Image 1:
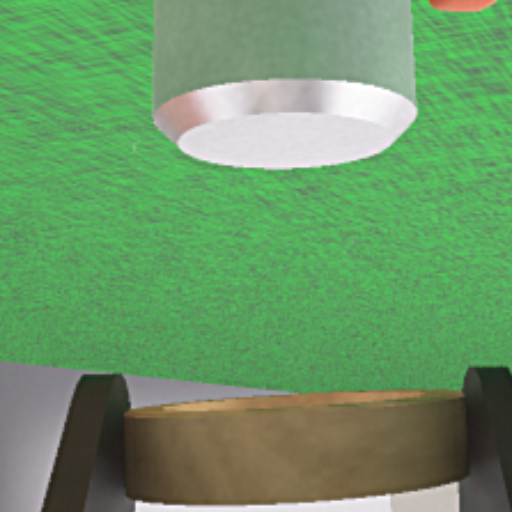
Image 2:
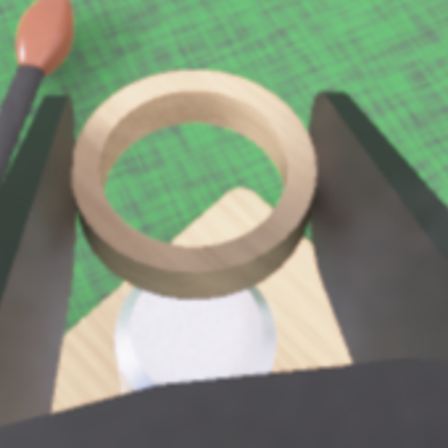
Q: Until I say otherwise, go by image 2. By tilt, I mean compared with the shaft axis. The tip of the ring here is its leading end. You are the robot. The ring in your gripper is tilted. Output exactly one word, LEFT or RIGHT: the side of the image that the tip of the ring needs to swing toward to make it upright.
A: LEFT
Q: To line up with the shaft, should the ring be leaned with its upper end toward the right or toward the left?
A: Its upper end should be leaned toward the right.
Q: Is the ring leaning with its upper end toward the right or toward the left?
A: Its upper end is leaning toward the left.
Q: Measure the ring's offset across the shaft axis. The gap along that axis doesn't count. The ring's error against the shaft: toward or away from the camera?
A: Away
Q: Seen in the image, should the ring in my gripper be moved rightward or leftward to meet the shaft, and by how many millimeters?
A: Rightward, 0.8 mm
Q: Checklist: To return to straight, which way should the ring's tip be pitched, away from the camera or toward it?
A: The tip should be pitched 5° away from the camera.
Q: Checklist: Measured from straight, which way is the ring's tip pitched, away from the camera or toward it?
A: The tip is pitched 5° toward the camera.
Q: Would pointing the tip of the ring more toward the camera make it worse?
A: Yes
